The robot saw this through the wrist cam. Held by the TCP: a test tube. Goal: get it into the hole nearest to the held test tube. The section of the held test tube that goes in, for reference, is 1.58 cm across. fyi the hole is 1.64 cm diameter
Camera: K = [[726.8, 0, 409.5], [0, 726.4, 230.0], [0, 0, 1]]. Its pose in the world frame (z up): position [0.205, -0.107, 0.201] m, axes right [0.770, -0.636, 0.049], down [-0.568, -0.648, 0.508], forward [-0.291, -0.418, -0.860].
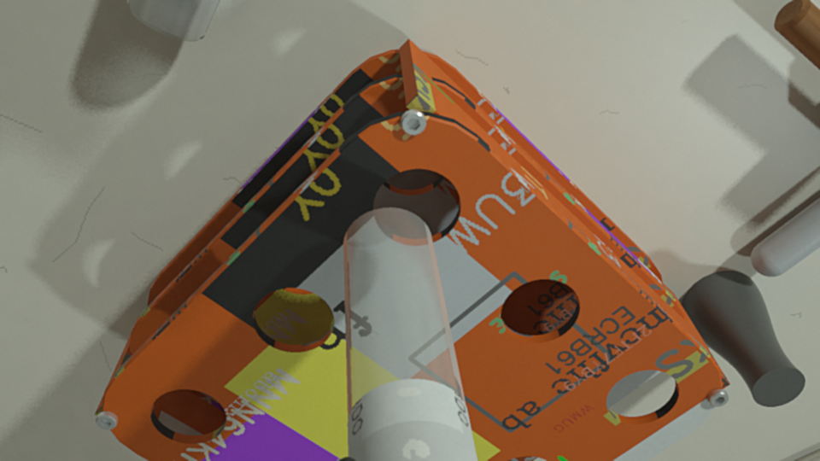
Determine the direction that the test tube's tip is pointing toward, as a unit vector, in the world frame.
[0.00, 0.07, -1.00]
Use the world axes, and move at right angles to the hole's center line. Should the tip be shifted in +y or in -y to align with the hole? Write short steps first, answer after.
Move right ≈ 5.9 mm, along [0.81, -0.59, 0.00]
Move away from the camera ≈ -2.5 mm, along [-0.59, -0.81, 0.00]
y: 5.9 × -0.59 + -2.5 × -0.81 = -1.5 mm
Answer: -y
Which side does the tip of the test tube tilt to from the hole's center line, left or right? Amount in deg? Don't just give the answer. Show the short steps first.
Tip at (387, 242)
30 mm back along its center line: (400, 359)
If it were straight, that would be at (392, 351)
The difference has a component of 7.8 px right
At about 6.93 px/mm, that's 7.8 / 6.93 = 1.1 mm
Its back end leans asin(1.1 / 30) = 2° that way, so its tip points left
Answer: Left, 2°
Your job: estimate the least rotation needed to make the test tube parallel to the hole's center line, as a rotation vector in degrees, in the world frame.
[-4, 0, 0]
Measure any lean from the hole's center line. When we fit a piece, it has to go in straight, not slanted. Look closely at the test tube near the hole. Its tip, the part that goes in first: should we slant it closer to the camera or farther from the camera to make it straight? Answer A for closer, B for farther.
B
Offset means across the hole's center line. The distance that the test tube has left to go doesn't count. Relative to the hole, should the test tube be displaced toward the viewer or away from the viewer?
Toward the viewer
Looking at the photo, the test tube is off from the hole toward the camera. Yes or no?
No
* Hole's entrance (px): (417, 208)
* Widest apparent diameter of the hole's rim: 88 px
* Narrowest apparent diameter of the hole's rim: 77 px
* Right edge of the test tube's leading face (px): (427, 238)
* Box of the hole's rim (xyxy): [373, 168, 460, 245]
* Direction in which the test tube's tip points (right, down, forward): [-0.09, -0.55, 0.83]
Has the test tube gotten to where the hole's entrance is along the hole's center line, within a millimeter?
No
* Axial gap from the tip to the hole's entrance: 7.0 mm
